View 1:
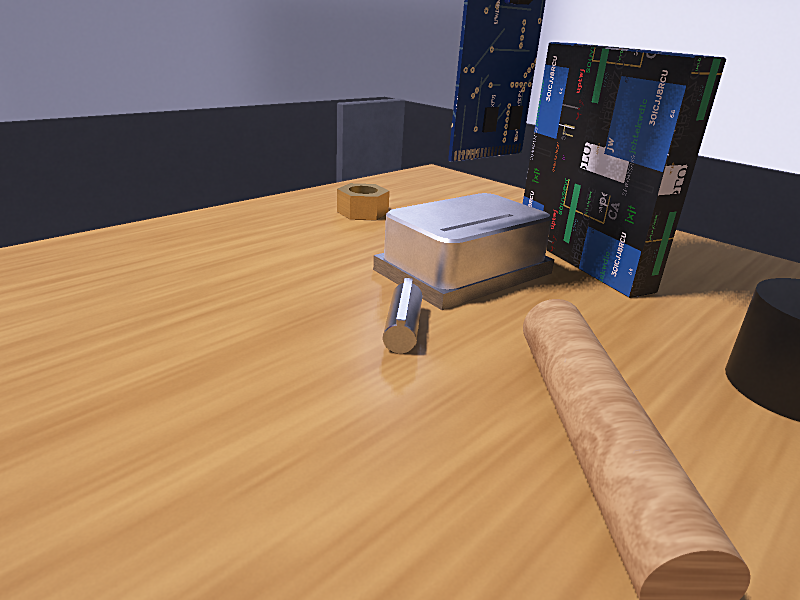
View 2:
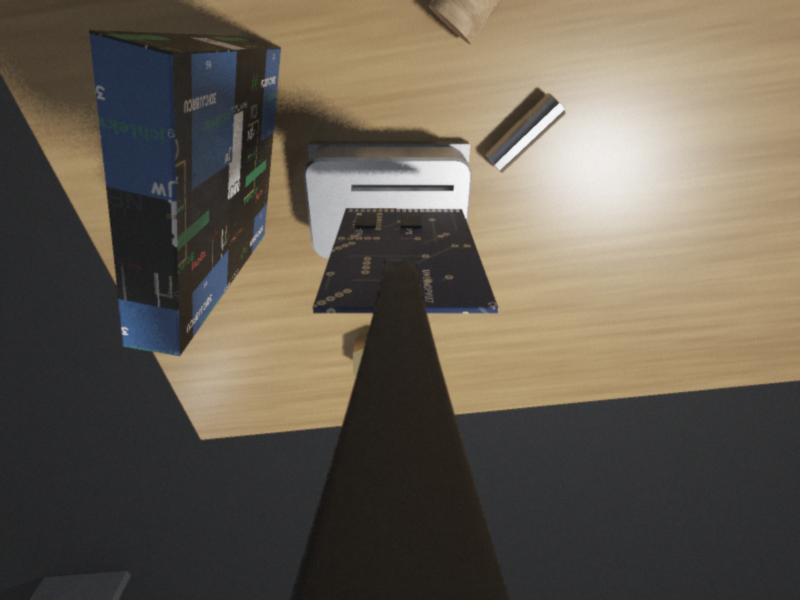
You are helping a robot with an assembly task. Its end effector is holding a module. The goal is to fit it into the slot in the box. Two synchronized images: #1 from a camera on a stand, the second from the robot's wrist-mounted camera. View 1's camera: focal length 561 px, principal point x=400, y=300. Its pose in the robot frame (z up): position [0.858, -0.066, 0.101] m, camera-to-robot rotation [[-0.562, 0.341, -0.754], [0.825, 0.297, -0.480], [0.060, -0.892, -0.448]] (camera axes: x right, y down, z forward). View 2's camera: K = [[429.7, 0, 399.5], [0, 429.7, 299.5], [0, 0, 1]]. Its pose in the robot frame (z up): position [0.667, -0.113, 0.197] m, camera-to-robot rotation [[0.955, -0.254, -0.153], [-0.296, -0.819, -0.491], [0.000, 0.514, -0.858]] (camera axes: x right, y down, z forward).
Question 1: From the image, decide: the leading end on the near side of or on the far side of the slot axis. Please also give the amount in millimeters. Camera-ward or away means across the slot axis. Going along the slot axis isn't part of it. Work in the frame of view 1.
0 mm
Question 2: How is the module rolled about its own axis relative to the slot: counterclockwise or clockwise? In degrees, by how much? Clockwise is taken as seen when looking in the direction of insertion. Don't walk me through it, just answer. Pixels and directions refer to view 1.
0 degrees
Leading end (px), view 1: x=486, y=157
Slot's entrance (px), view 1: x=478, y=222
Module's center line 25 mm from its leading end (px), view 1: x=495, y=89
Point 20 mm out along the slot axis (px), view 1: x=484, y=174
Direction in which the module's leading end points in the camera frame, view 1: [-0.06, 0.89, 0.45]
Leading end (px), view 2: x=403, y=210
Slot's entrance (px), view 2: x=402, y=188
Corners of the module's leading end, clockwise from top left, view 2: x=346, y=208, x=461, y=208, x=461, y=212, x=346, y=212
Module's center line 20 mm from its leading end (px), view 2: x=404, y=232
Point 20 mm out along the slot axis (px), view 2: x=402, y=204
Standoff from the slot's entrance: 27 mm
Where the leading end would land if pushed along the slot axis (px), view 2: x=403, y=187
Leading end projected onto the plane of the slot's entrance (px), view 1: x=478, y=222
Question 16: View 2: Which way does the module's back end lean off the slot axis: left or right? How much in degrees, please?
0 degrees
